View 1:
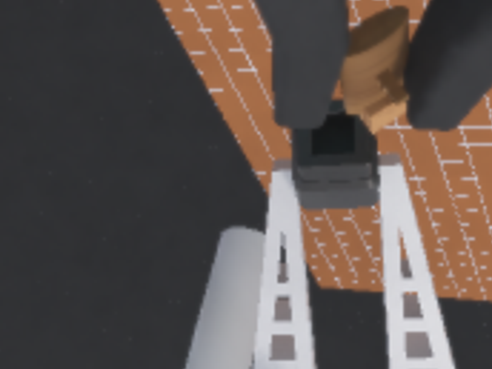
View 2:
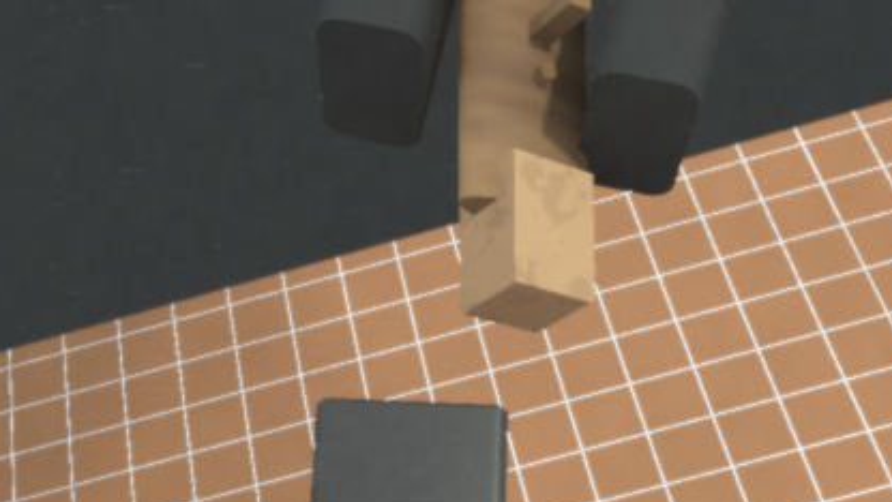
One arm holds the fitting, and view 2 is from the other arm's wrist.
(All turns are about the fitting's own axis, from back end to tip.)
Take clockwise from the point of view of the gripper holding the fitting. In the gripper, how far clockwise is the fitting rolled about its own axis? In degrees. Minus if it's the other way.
-32
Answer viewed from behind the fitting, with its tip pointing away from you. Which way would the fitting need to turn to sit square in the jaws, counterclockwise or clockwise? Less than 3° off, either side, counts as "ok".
Clockwise
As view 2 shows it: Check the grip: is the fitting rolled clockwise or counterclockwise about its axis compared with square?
Clockwise
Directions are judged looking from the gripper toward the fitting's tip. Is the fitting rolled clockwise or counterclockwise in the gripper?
Counterclockwise
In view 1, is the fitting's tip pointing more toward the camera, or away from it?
Away
